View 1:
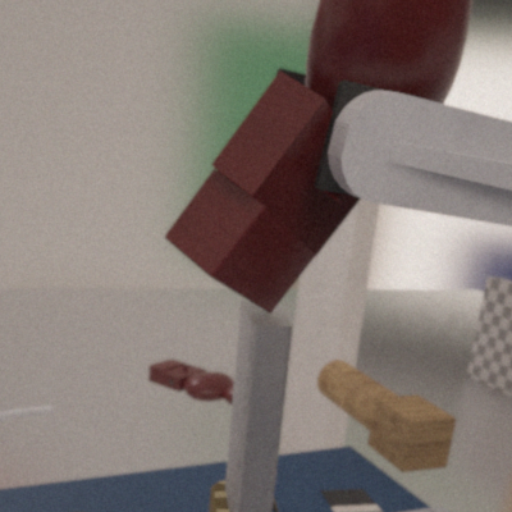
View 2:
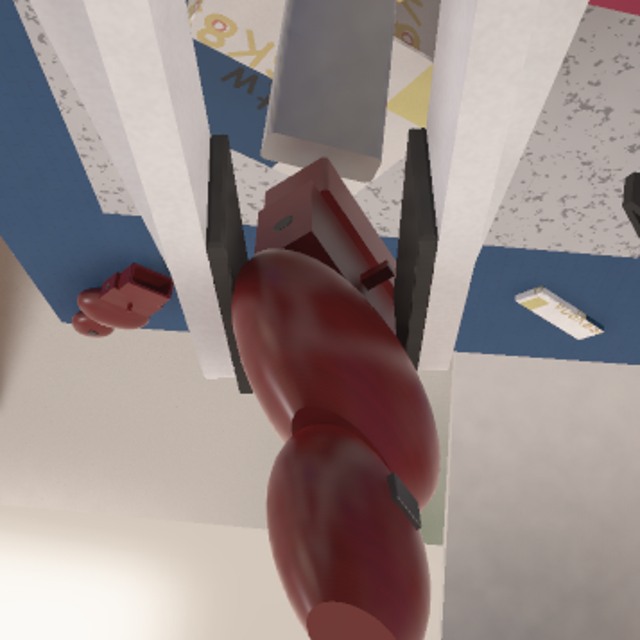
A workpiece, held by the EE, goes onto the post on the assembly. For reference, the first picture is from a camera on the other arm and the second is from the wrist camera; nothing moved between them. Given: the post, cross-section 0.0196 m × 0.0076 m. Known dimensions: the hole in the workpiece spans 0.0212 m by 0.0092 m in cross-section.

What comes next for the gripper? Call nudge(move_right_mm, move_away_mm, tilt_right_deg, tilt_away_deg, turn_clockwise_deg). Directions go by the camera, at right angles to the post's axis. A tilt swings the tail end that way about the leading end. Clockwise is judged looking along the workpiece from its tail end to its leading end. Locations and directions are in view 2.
nudge(-3.5, -10.4, -4, 33, -42)

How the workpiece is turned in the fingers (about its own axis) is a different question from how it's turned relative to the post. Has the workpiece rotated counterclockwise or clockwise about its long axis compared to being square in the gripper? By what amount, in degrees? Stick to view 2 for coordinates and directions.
Counterclockwise, 30 deg
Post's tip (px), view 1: (265,312)
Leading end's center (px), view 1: (220,278)
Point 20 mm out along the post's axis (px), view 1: (276,205)
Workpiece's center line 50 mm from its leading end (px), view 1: (401,39)
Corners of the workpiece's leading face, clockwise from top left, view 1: (161,235), (228,278), (271,314), (211,277)
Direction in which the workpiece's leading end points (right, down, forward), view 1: [-0.62, 0.77, 0.15]
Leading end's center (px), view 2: (332,229)
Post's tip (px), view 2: (320,158)
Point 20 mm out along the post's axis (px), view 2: (307,262)
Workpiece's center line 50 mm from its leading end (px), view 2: (342,400)
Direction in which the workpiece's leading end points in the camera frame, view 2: [-0.02, -0.55, 0.84]
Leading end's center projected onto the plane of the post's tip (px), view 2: (336,195)
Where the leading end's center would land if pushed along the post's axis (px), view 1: (218,316)
